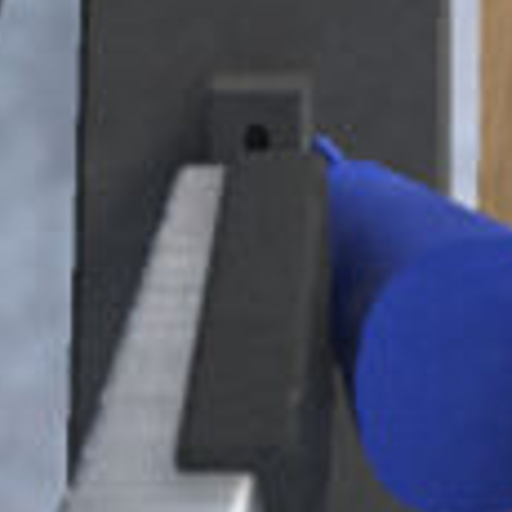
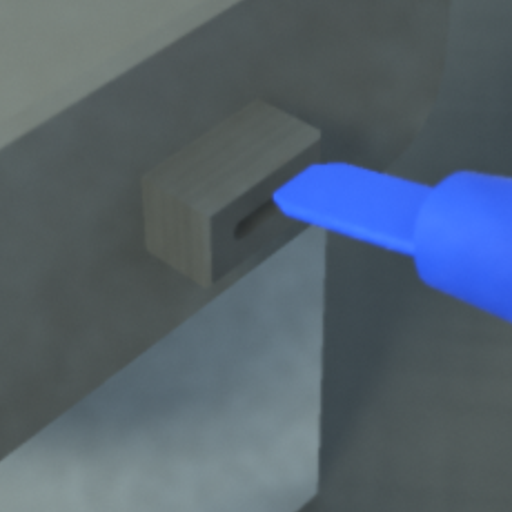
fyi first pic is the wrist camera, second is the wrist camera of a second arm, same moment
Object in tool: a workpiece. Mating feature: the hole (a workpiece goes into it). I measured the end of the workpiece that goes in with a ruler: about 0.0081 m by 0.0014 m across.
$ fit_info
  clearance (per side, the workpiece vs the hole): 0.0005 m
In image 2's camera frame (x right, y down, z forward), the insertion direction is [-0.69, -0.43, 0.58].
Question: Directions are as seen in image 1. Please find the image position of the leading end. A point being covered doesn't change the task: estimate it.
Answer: [313, 178]

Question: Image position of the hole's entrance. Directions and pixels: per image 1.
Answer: [255, 174]

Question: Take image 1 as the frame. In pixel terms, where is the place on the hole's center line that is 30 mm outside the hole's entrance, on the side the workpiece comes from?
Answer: [211, 257]

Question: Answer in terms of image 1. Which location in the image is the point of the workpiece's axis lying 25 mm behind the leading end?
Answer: [371, 243]

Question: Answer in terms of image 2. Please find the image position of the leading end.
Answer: [294, 183]

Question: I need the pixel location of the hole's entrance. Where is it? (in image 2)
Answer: [266, 210]

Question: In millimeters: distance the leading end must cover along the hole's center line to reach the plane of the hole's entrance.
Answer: 4 mm

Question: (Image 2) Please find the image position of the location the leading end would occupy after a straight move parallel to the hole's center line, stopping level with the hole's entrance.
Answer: [263, 165]

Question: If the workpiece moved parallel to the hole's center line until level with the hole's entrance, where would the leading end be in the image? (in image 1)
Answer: [317, 170]

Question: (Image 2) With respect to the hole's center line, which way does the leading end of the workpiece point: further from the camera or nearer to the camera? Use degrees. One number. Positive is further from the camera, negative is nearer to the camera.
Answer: 11

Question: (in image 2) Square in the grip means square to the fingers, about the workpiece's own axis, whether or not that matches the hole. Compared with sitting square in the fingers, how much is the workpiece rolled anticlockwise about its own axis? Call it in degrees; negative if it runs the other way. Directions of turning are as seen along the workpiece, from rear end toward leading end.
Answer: 0

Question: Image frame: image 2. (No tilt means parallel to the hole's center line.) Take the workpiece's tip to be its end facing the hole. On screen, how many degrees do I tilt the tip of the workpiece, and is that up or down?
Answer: 9°, up

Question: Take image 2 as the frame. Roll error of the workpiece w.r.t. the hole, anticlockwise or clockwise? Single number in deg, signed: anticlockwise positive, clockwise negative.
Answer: 0

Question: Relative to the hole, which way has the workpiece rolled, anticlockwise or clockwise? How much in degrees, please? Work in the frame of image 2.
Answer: 0°

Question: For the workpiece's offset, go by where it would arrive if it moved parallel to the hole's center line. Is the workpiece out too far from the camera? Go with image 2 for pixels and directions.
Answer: No
